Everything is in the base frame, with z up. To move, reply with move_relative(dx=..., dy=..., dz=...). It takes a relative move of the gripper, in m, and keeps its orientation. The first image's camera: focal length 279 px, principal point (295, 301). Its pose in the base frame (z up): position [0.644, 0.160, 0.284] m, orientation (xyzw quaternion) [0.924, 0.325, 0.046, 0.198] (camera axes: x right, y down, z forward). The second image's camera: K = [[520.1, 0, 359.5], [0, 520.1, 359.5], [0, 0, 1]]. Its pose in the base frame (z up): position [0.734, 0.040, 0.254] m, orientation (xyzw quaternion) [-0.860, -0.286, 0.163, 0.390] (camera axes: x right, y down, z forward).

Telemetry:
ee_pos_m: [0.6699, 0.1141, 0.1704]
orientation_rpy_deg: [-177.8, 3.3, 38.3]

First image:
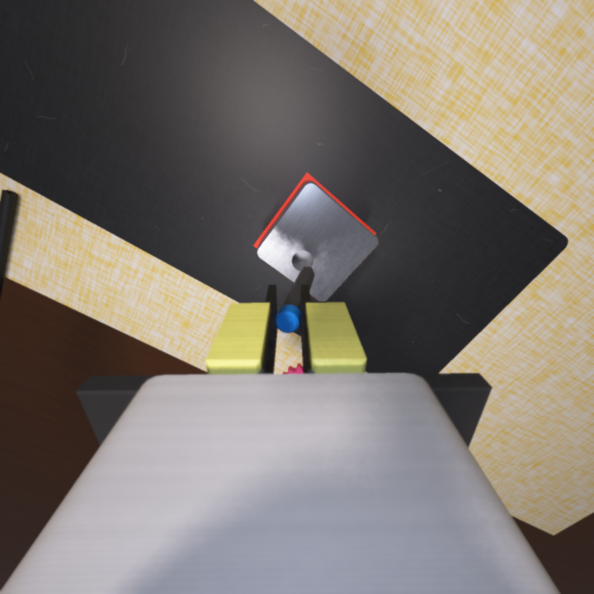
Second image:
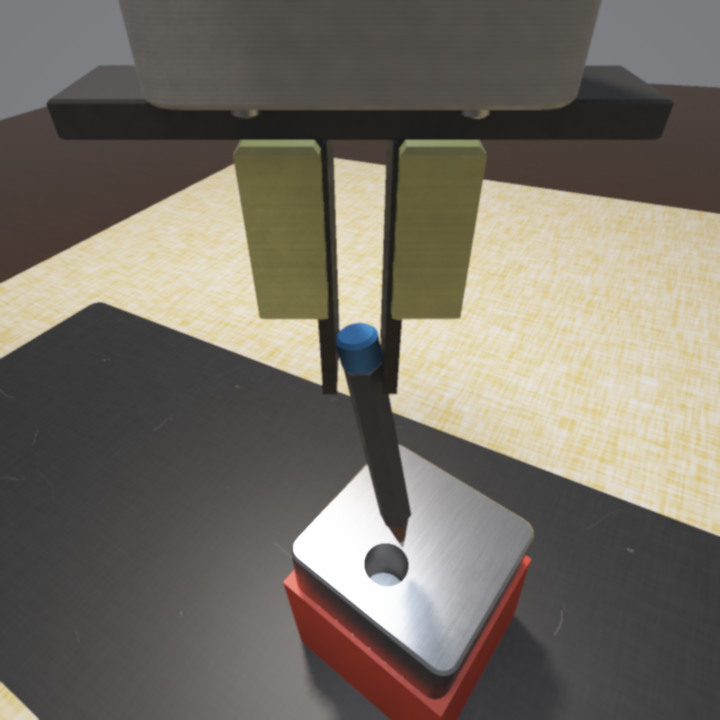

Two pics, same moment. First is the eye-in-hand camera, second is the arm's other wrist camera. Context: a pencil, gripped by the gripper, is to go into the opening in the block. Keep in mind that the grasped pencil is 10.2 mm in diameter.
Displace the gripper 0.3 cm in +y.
move_relative(dx=0.0000, dy=0.0030, dz=0.0000)

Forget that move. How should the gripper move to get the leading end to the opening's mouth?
move_relative(dx=-0.0048, dy=-0.0032, dz=-0.0125)

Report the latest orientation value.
[-177.8, 3.3, 38.3]
